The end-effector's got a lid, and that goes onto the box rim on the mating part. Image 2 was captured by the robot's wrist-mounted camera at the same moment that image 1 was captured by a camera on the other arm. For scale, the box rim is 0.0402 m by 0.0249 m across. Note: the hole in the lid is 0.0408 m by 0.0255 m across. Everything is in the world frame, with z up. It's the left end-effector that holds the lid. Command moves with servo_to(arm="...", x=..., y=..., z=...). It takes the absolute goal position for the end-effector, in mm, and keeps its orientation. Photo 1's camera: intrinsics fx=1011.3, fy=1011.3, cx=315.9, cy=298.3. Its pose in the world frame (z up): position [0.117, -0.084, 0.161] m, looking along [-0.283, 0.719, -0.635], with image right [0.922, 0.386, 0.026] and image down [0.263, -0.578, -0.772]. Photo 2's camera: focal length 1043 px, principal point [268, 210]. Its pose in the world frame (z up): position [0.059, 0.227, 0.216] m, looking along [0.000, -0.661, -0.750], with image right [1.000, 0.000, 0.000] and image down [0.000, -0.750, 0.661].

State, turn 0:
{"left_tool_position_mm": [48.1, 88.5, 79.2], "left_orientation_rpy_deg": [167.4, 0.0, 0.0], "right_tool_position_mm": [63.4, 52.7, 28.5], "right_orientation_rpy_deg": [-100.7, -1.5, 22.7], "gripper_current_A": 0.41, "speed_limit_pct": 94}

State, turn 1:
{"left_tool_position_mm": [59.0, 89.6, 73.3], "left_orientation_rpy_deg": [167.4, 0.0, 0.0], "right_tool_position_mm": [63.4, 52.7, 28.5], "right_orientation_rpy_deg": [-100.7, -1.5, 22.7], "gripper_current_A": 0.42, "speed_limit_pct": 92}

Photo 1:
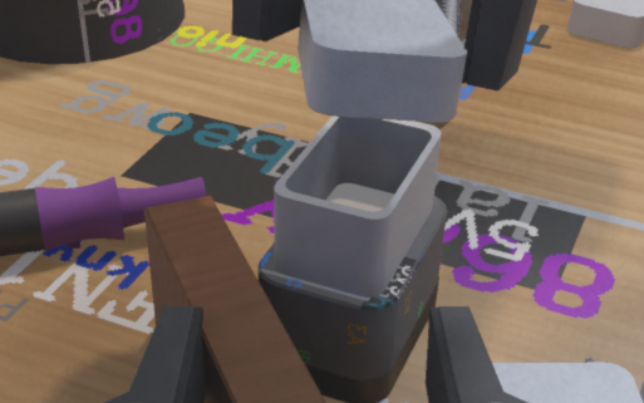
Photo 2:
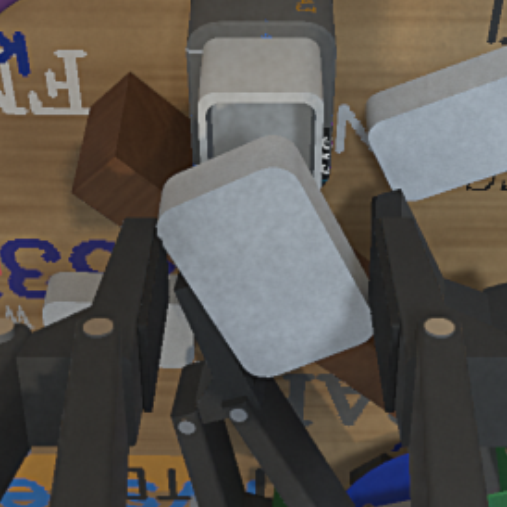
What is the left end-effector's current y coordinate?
89.6
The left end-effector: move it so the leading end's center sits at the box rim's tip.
servo_to(arm="left", x=57.3, y=91.3, z=53.9)
